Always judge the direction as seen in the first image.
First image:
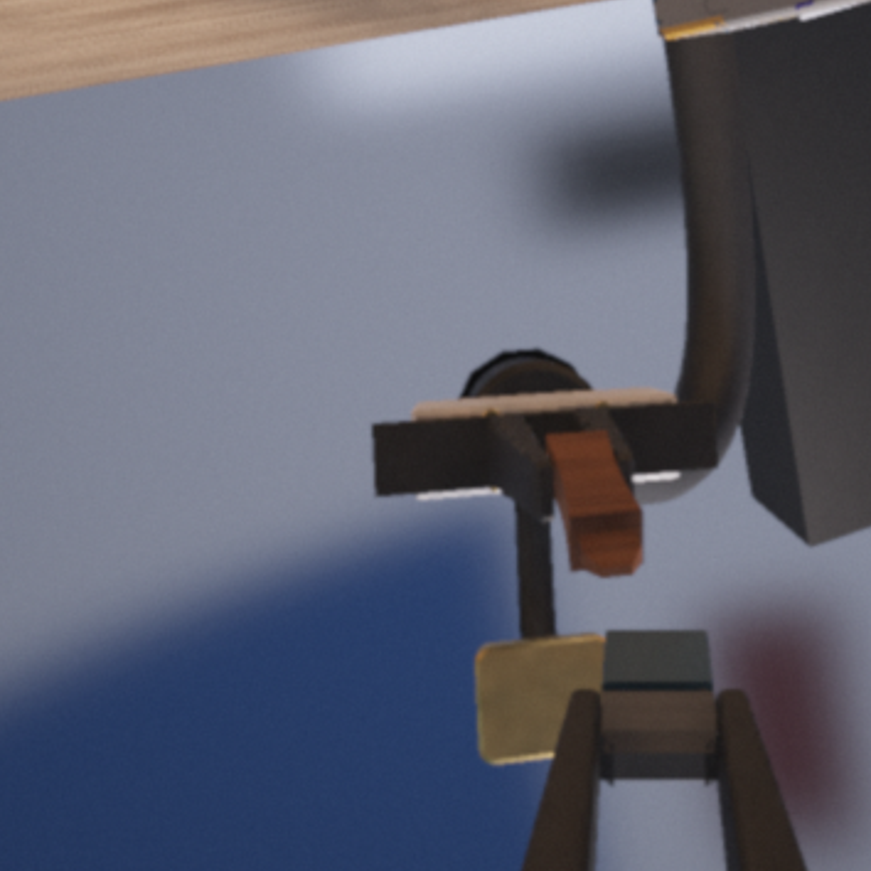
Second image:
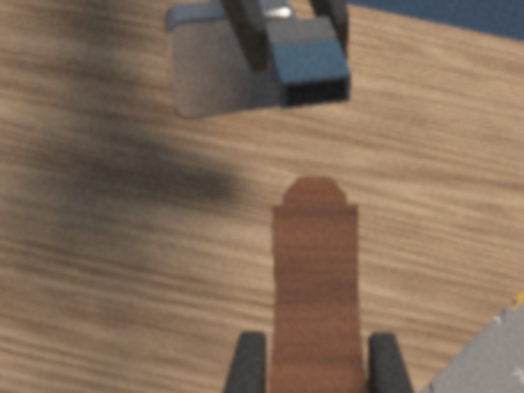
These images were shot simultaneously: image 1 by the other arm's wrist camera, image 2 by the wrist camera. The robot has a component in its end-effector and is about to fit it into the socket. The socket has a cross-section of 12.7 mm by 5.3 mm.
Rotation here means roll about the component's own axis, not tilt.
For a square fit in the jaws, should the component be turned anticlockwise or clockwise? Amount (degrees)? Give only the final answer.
0 deg
